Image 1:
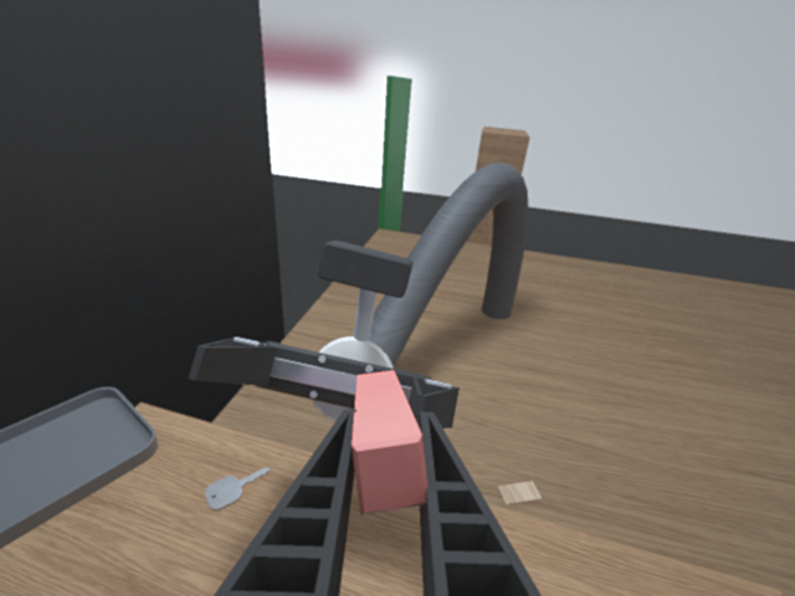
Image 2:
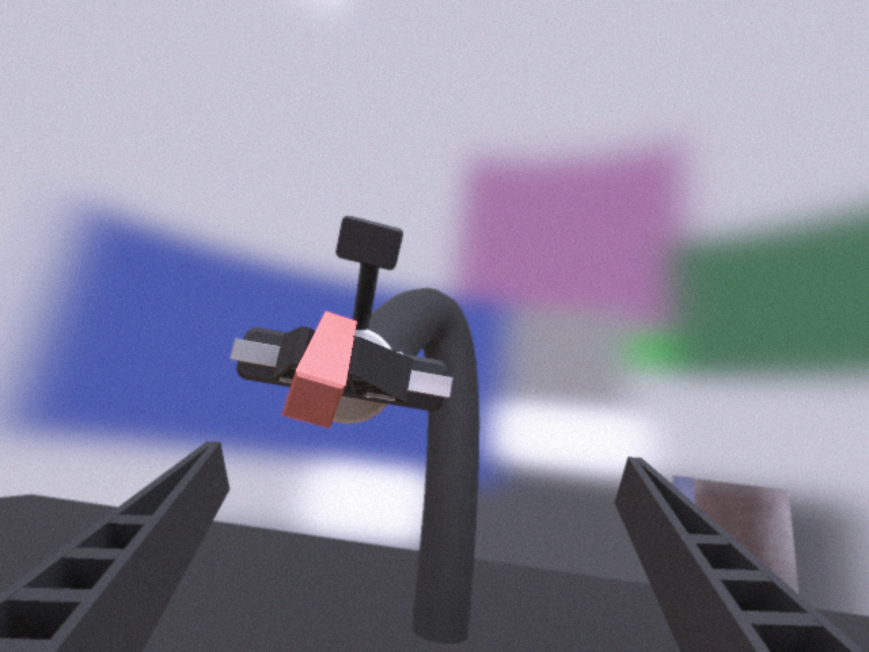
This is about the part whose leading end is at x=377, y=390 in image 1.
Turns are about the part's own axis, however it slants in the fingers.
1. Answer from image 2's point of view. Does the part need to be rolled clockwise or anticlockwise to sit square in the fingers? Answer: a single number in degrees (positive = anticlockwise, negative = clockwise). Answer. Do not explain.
+9
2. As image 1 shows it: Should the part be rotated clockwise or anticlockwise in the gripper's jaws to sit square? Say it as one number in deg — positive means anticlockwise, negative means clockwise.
-9
